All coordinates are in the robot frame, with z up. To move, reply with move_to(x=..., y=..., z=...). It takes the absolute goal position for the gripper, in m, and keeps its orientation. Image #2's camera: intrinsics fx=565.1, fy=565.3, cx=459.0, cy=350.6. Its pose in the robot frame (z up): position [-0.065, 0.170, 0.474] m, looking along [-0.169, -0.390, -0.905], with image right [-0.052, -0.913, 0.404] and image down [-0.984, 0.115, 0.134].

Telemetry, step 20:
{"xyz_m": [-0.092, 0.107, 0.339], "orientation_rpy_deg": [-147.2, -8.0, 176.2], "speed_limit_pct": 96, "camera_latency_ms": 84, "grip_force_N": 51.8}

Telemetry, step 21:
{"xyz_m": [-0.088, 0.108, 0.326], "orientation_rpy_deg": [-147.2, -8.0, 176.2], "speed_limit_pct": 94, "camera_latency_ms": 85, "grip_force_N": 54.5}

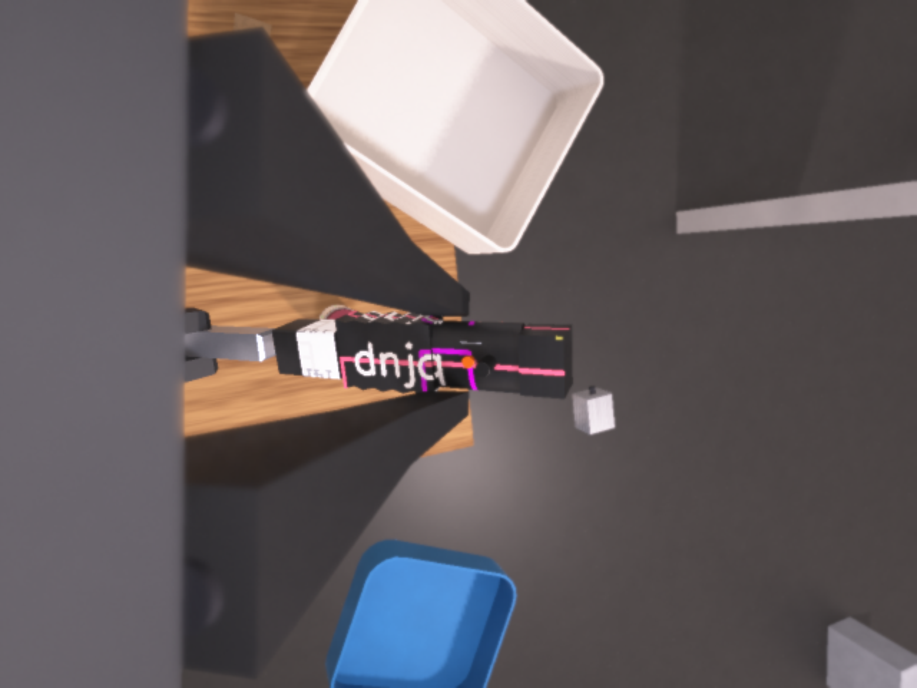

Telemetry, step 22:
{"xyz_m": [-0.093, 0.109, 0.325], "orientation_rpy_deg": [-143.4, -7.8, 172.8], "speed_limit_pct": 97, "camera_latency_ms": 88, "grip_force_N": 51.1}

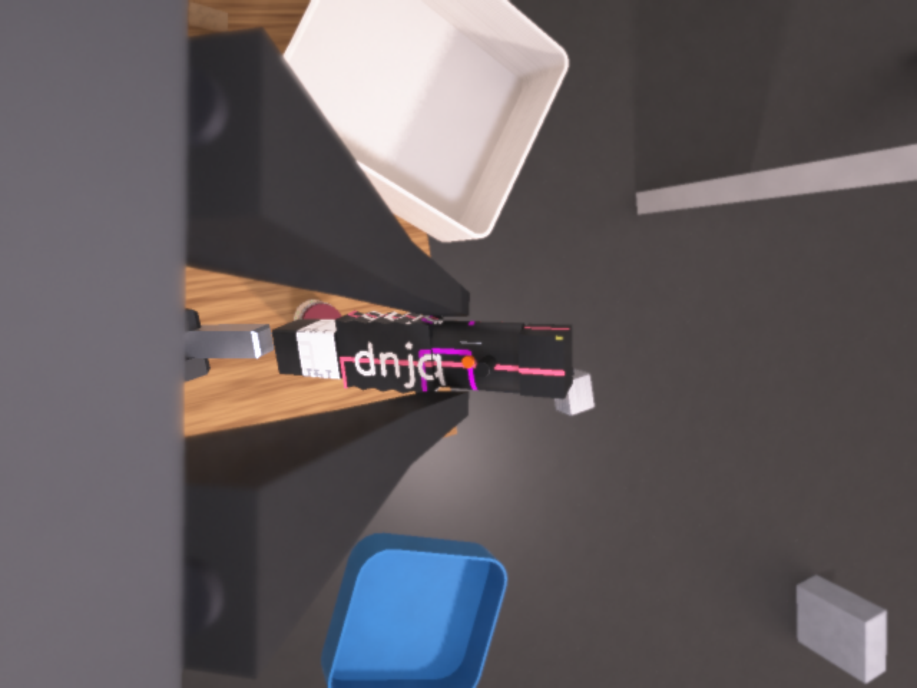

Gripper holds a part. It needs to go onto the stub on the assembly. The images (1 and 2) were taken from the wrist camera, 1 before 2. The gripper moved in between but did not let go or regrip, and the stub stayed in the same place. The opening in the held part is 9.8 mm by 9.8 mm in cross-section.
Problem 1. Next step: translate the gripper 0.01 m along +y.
move_to(x=-0.093, y=0.119, z=0.325)
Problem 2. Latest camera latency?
88 ms
